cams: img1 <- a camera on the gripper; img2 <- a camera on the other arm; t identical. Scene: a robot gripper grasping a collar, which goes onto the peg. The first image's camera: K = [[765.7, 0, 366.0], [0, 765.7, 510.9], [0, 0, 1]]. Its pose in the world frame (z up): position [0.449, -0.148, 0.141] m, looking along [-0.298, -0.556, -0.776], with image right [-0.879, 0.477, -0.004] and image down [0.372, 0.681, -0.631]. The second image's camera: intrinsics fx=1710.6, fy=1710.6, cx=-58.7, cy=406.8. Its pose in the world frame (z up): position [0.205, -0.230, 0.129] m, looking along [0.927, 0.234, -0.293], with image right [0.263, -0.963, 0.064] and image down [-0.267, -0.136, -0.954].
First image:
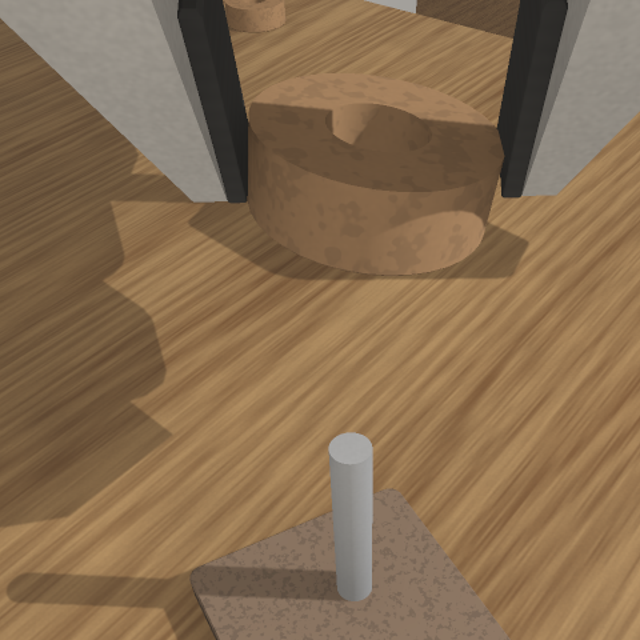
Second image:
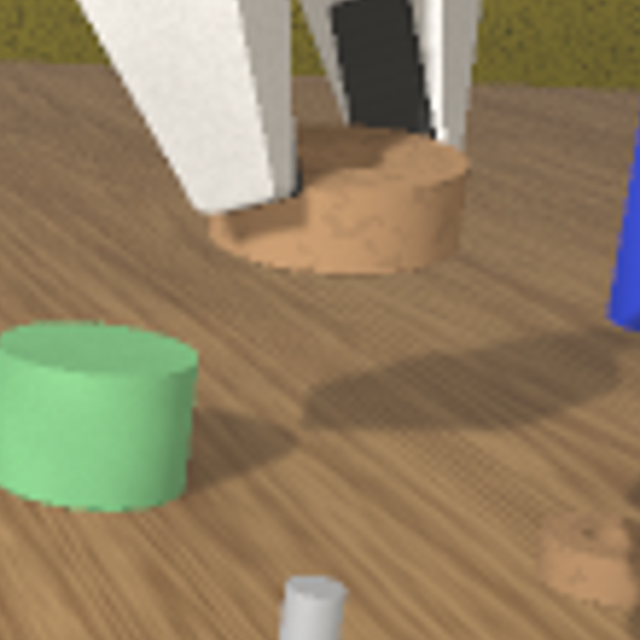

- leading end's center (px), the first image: [367, 209]
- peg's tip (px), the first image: [350, 448]
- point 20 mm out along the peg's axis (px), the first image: [347, 353]
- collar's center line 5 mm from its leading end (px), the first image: [373, 168]
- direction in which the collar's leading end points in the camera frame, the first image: [-0.13, 0.64, 0.76]
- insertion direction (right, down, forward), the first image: [0.00, 0.63, 0.78]
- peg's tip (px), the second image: [316, 586]
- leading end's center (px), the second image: [332, 236]
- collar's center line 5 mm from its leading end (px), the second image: [335, 195]
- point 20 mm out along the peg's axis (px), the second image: [337, 434]
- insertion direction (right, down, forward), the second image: [-0.06, 0.95, 0.29]
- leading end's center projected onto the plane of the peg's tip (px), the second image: [285, 586]
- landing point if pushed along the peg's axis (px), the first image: [368, 459]
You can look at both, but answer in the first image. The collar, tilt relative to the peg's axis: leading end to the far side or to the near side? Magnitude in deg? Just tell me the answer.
1.0 degrees to the near side
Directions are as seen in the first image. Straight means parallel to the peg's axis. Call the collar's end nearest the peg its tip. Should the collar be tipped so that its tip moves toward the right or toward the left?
Its tip should move toward the right.
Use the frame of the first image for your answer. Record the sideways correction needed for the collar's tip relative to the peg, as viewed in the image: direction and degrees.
Right, 7.6°
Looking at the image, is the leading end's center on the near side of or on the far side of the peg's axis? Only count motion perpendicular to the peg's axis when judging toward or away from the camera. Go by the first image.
near side
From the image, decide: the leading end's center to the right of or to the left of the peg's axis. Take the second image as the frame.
left
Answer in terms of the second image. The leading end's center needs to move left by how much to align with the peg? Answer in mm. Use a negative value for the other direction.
-3.7
